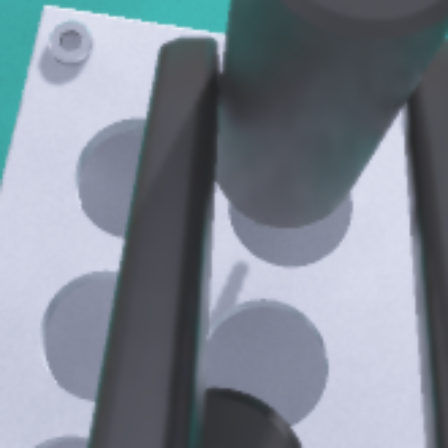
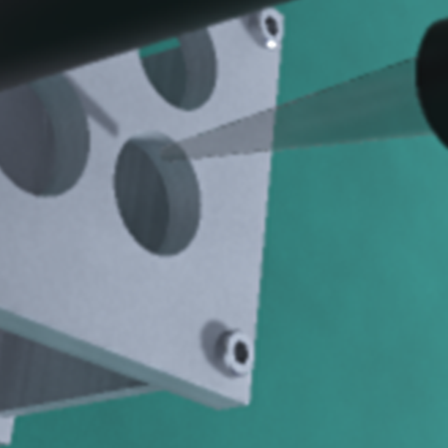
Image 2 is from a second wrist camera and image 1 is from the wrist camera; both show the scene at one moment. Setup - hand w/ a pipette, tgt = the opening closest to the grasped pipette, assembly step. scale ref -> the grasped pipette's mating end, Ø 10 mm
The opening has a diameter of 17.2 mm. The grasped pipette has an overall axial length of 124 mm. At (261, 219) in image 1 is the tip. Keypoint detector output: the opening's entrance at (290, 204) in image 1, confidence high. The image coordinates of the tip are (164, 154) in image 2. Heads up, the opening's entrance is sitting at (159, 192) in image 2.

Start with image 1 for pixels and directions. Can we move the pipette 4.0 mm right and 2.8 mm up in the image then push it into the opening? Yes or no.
No. Tilt the pipette's tail end 4° left and 4° up in the image, pivoting on its tip. Then make that move, and guide it straight in.
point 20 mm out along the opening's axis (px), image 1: (291, 166)
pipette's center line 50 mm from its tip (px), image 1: (287, 145)
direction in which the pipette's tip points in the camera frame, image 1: [-0.03, 0.35, 0.94]
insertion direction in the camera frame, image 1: [0.03, 0.42, 0.91]
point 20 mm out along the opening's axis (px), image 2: (282, 161)
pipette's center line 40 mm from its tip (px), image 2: (414, 97)
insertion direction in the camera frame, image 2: [-0.88, 0.24, 0.41]
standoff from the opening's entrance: 3.4 mm
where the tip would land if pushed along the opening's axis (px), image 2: (144, 159)
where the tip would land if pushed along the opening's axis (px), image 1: (261, 225)
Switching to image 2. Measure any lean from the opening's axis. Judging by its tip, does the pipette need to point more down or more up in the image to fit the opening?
down
